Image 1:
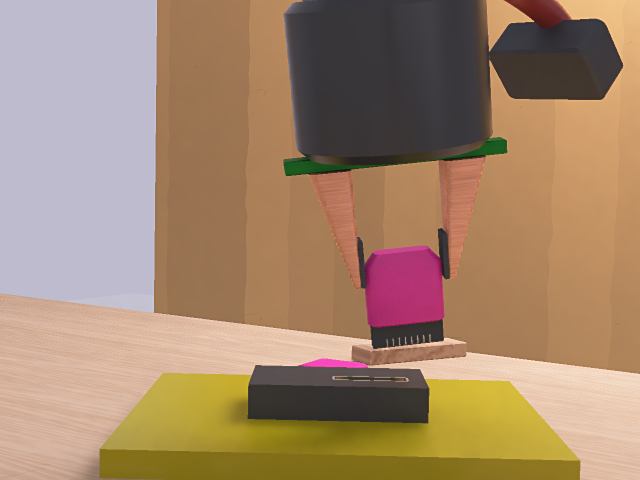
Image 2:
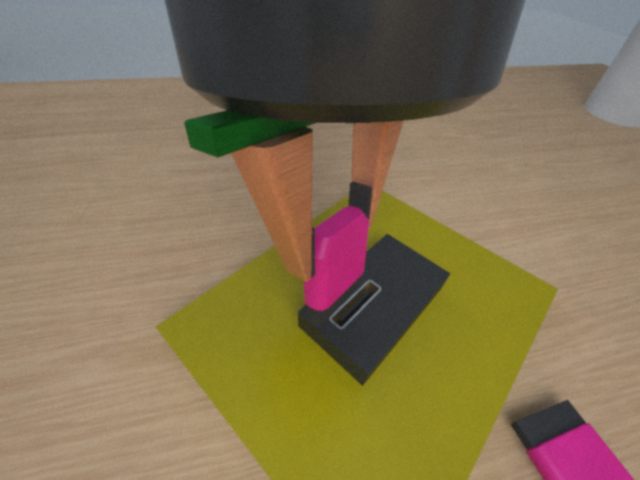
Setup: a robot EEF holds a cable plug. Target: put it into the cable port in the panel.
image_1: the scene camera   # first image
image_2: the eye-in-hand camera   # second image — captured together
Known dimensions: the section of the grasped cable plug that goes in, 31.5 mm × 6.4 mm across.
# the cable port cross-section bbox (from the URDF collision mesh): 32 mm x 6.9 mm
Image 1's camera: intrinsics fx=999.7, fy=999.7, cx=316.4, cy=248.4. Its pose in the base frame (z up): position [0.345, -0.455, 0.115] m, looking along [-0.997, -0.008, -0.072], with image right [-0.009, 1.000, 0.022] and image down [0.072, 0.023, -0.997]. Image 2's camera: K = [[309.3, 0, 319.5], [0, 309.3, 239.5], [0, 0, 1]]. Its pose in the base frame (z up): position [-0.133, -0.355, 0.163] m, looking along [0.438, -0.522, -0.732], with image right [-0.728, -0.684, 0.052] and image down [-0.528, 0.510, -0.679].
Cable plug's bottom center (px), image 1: (407, 342)
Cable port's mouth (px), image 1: (370, 378)
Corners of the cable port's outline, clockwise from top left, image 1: (334, 376), (405, 378), (406, 381), (334, 379)
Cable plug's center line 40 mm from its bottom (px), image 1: (401, 255)
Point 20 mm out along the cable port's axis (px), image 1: (371, 334)
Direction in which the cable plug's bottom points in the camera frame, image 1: [0.09, 0.97, 0.24]
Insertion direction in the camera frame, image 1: [-0.02, 1.00, 0.07]
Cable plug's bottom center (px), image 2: (335, 301)
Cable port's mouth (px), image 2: (356, 303)
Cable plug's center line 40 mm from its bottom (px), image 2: (338, 226)
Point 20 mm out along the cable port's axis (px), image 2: (362, 280)
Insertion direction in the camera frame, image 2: [-0.05, 0.68, 0.73]
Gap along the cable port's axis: 16.9 mm
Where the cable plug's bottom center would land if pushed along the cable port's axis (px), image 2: (332, 320)
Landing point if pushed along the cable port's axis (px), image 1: (406, 380)
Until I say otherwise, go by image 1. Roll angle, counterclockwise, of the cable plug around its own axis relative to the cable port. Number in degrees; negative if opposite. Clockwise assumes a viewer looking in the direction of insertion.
5
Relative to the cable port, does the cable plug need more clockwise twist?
Yes.
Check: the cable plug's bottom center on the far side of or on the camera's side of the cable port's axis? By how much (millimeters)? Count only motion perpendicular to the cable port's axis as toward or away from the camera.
Camera's side, 1.4 mm
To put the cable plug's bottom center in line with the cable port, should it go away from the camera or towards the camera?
Away
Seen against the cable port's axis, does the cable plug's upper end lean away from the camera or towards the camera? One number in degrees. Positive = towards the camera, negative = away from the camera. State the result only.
10
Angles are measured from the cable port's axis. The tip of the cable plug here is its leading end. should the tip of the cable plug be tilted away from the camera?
no
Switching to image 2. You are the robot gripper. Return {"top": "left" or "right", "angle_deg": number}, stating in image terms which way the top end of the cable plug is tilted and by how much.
{"top": "left", "angle_deg": 6}
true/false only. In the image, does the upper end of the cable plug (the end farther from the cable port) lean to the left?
true
